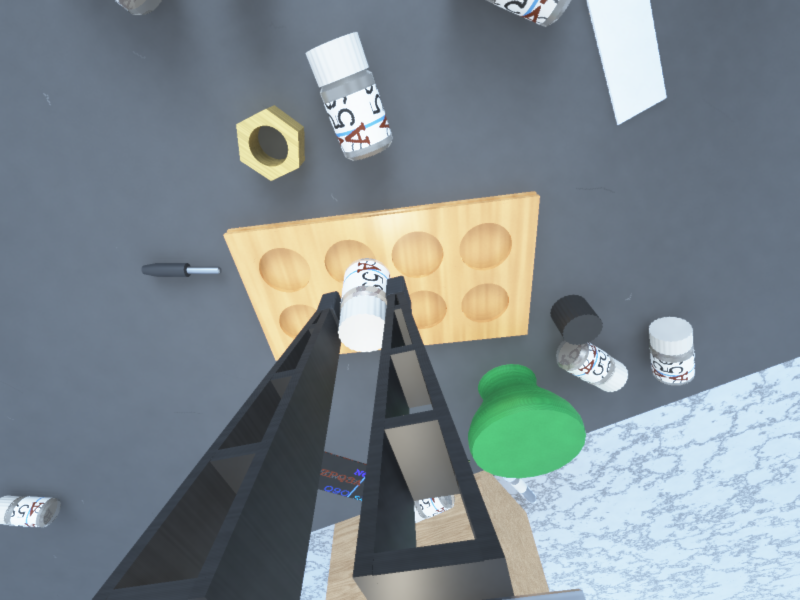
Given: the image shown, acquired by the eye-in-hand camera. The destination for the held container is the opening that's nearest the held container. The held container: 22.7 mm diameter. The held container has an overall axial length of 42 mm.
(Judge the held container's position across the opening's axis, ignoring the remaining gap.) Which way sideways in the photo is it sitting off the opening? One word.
right
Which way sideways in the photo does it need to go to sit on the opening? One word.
left
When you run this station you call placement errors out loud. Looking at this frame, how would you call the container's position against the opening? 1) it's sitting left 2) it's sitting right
2
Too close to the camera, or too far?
Too close.
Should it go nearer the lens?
No
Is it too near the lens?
Yes
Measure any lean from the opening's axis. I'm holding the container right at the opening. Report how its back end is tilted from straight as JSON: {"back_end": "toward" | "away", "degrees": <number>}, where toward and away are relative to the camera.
{"back_end": "away", "degrees": 4}
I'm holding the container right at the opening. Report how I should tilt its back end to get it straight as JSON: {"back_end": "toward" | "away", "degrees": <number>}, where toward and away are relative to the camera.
{"back_end": "toward", "degrees": 4}
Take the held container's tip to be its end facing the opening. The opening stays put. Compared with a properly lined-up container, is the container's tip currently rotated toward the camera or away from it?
The tip is rotated 4° toward the camera.
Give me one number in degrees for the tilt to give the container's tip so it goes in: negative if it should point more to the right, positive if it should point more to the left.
-2°
